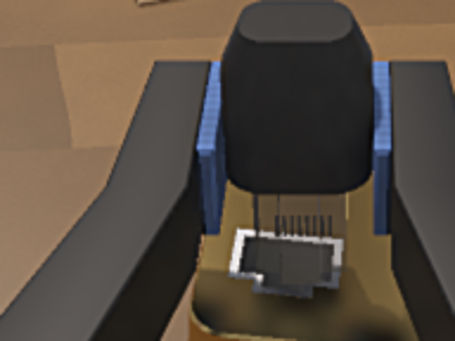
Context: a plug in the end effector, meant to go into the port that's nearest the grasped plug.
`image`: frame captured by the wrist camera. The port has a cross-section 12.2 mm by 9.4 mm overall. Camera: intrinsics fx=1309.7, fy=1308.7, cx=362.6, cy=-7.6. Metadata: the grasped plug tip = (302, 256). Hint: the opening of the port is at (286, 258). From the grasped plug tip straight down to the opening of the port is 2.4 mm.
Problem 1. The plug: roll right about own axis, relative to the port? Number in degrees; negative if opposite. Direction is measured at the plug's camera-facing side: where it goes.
3
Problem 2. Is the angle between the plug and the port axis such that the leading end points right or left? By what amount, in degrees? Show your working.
Leading end at (302, 256)
30 mm back along its center line: (296, 63)
If it were straight, that would be at (320, 66)
The difference has a component of 23.9 px left
At about 8.43 px/mm, that's 23.9 / 8.43 = 2.8 mm
Its top leans asin(2.8 / 30) = 5° that way, so its leading end points right
Answer: right, 5°
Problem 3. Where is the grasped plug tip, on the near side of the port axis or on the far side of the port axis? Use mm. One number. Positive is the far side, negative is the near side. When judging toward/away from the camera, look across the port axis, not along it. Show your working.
Leading end at (302, 256), port at (286, 258)
Gap along the axis ≈ 2.4 mm
Pushed straight in, it lands at (301, 270)
Its miss has a component of 10.7 px to the near side
Scale that way ≈ 5.27 px/mm
Offset = 10.7 / 5.27 = 2.0 mm
Answer: -2.0
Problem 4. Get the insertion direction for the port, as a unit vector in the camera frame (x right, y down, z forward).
[-0.09, 0.85, 0.51]
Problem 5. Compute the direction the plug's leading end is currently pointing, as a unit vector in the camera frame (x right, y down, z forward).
[0.00, 0.86, 0.50]
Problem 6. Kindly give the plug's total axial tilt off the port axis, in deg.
5°
